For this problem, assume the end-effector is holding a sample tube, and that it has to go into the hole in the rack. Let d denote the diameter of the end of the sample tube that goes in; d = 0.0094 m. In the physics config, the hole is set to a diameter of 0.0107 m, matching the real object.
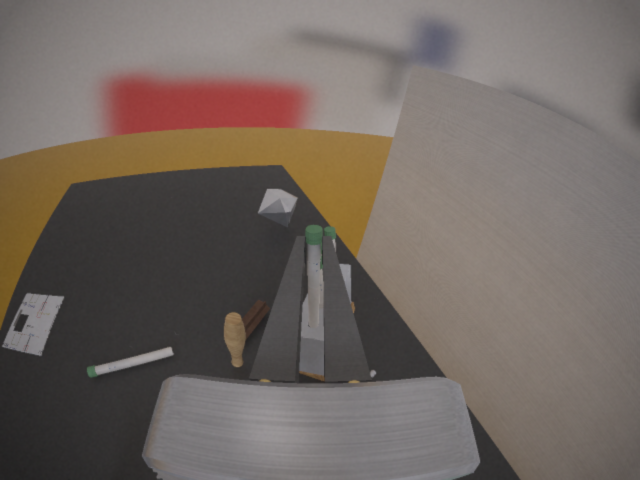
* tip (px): (313, 324)
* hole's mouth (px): (313, 323)
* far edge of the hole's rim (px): (312, 319)
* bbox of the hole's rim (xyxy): [307, 319, 319, 327]
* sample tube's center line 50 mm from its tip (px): (313, 285)
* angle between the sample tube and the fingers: 93°
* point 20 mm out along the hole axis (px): (311, 308)
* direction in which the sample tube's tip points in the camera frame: [-0.02, 0.84, 0.55]
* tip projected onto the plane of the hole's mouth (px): (313, 325)
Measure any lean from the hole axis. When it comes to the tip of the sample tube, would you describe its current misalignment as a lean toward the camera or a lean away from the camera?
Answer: Away
